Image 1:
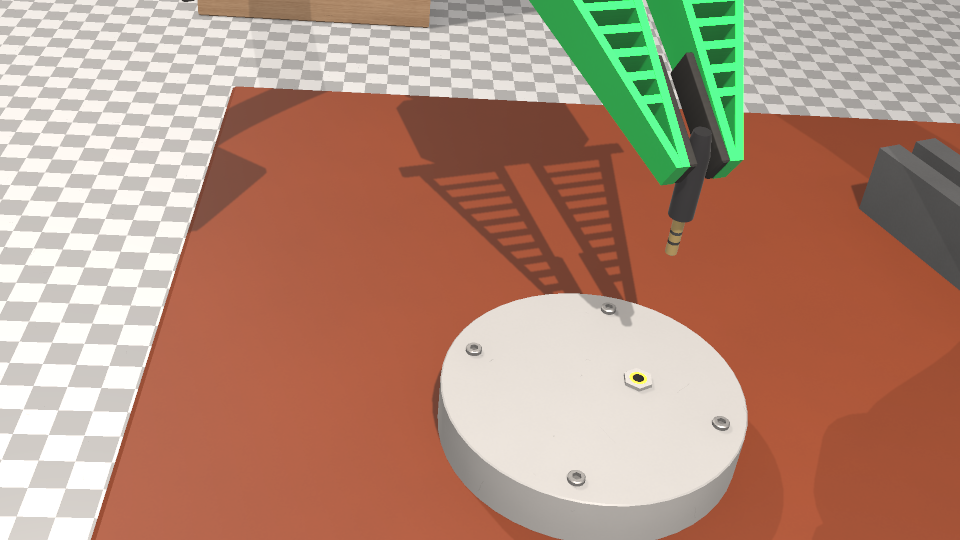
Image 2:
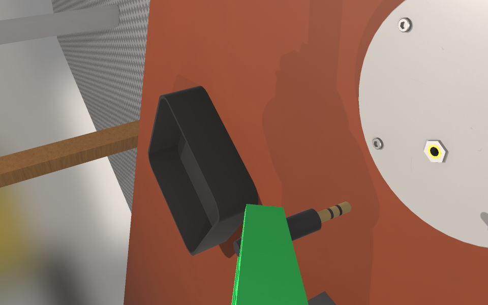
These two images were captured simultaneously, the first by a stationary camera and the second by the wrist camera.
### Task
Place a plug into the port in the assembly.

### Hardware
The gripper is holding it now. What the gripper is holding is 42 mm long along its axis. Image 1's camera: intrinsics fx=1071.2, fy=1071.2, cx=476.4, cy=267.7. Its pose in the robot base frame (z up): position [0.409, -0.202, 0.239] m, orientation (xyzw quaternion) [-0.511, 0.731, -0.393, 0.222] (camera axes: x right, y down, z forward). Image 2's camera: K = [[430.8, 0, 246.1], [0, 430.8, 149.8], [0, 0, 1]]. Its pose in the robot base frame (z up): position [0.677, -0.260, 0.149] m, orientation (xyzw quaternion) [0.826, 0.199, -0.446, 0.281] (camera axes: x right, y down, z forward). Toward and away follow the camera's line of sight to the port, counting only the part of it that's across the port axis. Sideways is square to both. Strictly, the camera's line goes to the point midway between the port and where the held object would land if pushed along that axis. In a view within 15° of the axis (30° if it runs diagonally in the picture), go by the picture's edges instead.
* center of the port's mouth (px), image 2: (434, 151)
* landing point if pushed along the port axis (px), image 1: (644, 368)
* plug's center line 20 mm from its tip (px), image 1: (685, 197)
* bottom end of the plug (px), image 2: (348, 206)
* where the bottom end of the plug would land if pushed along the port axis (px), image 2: (437, 165)

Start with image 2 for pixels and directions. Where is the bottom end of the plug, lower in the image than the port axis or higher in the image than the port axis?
lower

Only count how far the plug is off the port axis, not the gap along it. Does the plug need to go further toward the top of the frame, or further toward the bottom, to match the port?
Further toward the top

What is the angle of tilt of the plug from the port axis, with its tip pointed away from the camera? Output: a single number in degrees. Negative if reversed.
-1

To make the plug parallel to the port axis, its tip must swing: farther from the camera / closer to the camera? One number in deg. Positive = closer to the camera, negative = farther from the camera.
-1

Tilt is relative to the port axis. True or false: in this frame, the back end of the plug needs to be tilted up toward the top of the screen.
False
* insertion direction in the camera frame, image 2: [0.85, -0.29, 0.44]
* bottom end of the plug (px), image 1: (670, 253)
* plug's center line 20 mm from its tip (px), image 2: (298, 225)
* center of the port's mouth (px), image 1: (638, 378)
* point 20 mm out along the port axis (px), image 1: (649, 328)

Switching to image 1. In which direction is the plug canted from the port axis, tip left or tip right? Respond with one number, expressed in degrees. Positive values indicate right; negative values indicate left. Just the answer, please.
-2

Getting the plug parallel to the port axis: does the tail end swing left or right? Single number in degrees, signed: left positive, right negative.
2
